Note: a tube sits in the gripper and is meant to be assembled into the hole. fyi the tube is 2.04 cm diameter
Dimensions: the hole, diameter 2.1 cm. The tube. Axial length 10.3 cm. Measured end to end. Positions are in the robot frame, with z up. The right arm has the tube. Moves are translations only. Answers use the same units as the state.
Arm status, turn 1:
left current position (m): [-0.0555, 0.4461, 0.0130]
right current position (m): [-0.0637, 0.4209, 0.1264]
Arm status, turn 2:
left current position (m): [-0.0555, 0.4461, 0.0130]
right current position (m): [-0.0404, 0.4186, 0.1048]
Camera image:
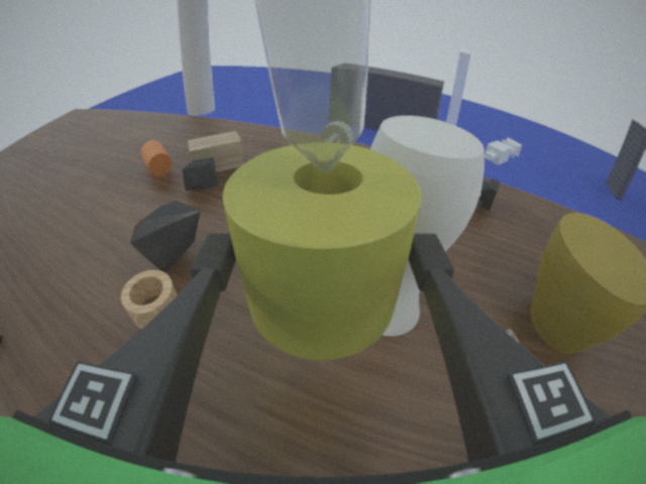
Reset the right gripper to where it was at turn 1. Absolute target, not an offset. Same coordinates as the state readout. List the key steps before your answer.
Now at [-0.0404, 0.4186, 0.1048]
Move by [-0.0233, 0.0023, 0.0216]
x: -0.0404 - 0.0233 = -0.0637
y: 0.4186 + 0.0023 = 0.4209
z: 0.1048 + 0.0216 = 0.1264
So: [-0.0637, 0.4209, 0.1264]
